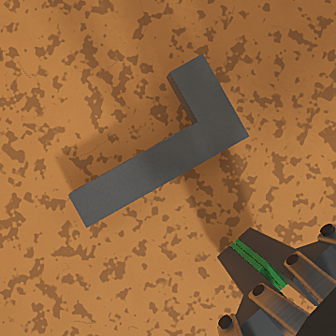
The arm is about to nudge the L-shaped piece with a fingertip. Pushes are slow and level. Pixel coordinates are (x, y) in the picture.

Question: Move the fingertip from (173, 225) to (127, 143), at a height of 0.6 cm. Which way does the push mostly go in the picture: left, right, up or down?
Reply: up

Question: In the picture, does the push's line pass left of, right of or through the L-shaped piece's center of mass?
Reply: Left of it

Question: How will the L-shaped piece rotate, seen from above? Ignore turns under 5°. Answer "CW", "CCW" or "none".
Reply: CW
